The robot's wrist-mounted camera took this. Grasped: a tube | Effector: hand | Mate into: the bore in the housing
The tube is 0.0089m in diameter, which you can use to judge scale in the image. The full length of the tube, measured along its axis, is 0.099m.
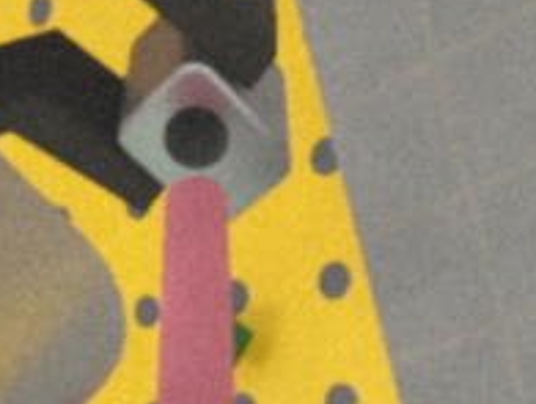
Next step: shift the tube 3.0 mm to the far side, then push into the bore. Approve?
Not yet. That move goes the wrong way. Shift the tube 3.0 mm to the near side. Then push it straight in.
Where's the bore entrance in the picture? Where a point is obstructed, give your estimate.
[196, 138]
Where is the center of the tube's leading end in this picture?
[196, 205]
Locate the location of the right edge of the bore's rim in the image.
[228, 140]
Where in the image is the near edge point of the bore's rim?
[196, 106]
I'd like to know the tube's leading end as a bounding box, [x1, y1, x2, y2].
[164, 175, 227, 233]
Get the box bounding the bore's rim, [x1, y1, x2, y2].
[163, 106, 228, 168]
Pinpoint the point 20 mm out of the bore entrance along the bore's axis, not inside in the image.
[193, 219]
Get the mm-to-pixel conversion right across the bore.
6.9
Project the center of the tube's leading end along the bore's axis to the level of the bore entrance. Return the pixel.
[197, 158]
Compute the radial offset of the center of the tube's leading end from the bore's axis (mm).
3.0
